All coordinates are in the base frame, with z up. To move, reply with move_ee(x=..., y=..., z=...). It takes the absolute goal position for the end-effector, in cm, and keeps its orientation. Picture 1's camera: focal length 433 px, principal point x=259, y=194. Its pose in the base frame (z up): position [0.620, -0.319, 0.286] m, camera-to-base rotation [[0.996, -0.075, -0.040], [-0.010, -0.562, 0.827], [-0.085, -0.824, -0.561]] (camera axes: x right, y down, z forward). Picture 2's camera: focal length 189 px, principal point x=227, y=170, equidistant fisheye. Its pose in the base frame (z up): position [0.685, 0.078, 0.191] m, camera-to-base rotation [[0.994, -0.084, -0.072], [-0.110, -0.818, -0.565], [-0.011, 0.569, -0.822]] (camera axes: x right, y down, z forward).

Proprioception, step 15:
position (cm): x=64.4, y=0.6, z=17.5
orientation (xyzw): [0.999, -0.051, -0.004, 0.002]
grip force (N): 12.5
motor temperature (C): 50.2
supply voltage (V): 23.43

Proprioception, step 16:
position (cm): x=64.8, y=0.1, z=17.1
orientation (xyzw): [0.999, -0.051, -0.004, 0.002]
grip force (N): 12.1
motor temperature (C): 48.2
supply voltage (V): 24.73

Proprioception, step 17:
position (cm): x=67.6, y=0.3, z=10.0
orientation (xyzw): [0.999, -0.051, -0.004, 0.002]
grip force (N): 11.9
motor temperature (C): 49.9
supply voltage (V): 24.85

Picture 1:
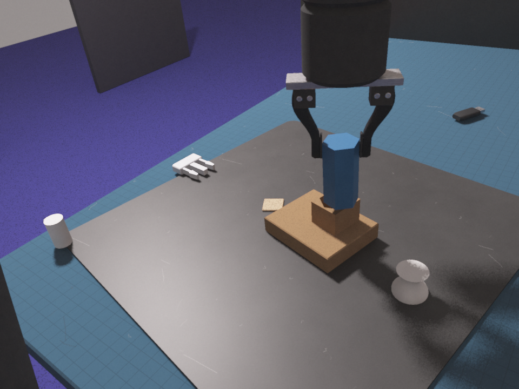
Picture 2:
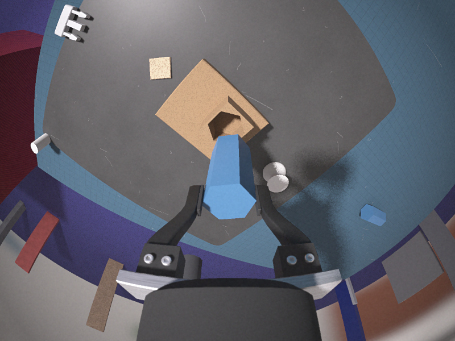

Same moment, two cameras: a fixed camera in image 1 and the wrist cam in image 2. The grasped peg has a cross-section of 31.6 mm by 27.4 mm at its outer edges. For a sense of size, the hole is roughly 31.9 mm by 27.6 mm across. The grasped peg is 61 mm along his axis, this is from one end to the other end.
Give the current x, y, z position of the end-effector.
x=67.6, y=0.3, z=10.0

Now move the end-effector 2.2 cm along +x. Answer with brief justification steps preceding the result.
Now at x=67.6, y=0.3, z=10.0
Move by x=2.2, y=0.0, z=0.0
x: 67.6 + 2.2 = 69.8
y: 0.3 + 0.0 = 0.3
z: 10.0 + 0.0 = 10.0
Answer: move_ee(x=69.8, y=0.3, z=10.0)
